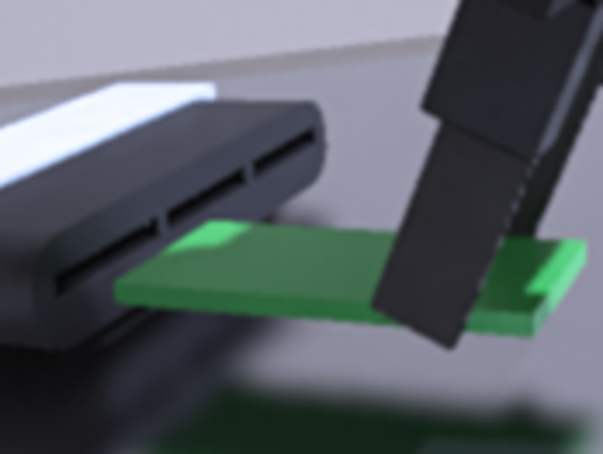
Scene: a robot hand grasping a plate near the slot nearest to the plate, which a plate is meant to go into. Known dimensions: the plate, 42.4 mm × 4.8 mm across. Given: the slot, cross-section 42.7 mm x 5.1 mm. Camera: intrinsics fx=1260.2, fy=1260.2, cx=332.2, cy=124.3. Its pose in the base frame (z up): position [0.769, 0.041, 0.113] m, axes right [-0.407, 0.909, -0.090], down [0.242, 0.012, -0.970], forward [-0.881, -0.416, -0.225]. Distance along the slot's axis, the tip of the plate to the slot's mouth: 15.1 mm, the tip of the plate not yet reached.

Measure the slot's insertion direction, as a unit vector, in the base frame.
[0.00, -1.00, 0.00]

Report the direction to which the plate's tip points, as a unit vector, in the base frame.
[0.00, -1.00, 0.00]

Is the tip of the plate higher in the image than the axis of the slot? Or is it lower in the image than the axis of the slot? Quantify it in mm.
0 mm

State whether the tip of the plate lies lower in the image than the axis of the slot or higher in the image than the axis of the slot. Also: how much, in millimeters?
0 mm

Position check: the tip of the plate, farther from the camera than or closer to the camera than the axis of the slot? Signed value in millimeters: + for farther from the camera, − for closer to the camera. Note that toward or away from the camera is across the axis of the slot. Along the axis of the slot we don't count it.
0

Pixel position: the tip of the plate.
(165, 259)

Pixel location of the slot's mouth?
(110, 256)

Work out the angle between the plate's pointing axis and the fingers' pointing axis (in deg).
64.9

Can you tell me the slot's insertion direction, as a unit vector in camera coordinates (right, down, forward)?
[-0.91, -0.01, 0.42]

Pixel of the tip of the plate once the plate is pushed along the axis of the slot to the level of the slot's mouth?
(110, 256)

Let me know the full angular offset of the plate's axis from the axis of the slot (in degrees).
0.0
